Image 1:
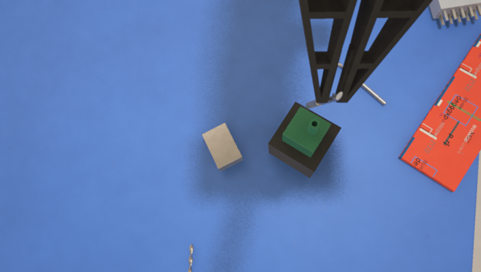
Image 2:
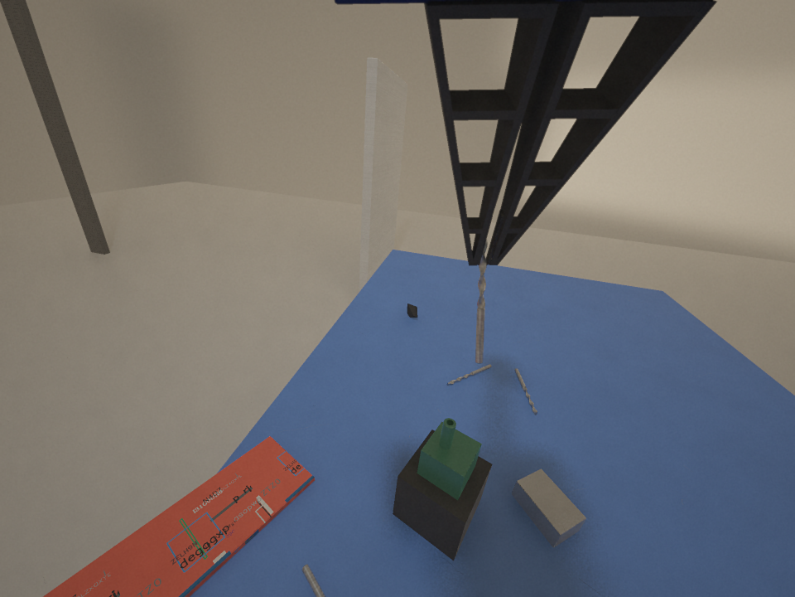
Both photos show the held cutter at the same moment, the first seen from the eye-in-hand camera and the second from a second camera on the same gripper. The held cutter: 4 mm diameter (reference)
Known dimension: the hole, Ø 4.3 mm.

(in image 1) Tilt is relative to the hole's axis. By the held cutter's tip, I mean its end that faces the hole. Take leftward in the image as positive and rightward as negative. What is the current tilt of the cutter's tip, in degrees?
11°
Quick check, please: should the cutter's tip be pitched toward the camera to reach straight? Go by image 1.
Yes
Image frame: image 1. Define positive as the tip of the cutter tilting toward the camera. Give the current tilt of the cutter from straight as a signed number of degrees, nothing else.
-13
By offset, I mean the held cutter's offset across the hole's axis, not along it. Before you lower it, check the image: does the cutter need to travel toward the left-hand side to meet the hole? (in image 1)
No
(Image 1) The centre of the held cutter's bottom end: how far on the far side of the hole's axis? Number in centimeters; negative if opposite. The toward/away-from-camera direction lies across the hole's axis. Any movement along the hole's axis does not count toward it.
-0.36
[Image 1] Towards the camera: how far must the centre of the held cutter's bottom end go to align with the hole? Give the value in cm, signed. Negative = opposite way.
-0.36
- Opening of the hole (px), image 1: (314, 123)
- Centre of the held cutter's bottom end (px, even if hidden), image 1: (308, 105)
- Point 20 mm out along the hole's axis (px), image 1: (317, 115)
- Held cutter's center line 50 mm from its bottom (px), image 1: (329, 98)
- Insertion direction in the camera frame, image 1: [0.10, 0.24, 0.97]
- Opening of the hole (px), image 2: (450, 422)
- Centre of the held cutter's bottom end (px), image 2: (479, 362)
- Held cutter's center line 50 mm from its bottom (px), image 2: (482, 267)
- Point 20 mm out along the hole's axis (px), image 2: (455, 396)
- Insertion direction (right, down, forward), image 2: [-0.09, 0.89, 0.45]
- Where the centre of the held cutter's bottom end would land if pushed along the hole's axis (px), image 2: (463, 422)
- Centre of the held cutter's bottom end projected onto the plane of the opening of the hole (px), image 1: (303, 125)
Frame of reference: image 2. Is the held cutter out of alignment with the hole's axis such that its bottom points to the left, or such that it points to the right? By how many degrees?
Right, 11 deg
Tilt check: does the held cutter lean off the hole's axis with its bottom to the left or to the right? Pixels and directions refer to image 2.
Right
